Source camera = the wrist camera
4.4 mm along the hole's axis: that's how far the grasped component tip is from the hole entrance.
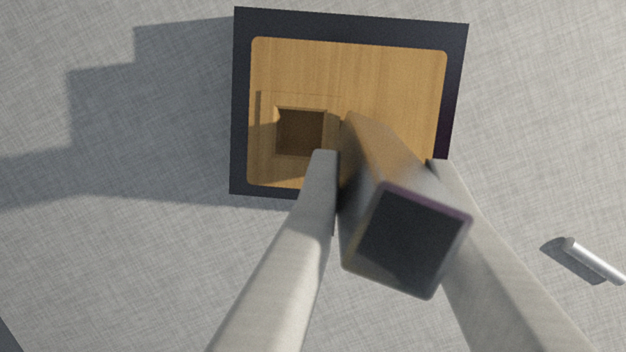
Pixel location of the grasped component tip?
(360, 139)

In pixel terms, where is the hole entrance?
(298, 133)

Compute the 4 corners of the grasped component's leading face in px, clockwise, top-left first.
(348, 109), (390, 126), (371, 167), (330, 151)

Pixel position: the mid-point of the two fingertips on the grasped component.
(378, 181)

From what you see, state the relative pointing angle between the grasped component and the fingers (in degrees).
15°

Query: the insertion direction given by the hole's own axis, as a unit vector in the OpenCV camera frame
[0.05, -0.25, 0.97]

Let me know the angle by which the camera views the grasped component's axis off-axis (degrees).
12°

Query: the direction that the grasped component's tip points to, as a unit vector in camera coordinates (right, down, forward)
[0.03, -0.27, 0.96]

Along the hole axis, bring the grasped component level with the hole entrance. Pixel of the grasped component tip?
(359, 137)

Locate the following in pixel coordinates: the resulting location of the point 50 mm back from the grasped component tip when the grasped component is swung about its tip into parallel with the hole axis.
(368, 164)

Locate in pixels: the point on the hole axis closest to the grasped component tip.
(298, 135)

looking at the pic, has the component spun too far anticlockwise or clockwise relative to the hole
clockwise

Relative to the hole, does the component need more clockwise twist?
No.

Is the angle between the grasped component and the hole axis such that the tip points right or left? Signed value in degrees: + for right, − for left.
-2

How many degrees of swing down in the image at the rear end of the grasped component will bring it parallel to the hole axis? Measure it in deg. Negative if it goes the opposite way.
-1

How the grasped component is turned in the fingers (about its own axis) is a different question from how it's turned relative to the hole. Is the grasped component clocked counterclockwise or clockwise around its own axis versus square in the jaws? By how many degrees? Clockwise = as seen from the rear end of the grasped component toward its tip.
Clockwise, 18°

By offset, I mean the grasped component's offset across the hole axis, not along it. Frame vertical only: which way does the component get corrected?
Toward the top

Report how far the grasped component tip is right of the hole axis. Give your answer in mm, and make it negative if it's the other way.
27.4

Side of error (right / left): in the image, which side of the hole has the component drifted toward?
Right
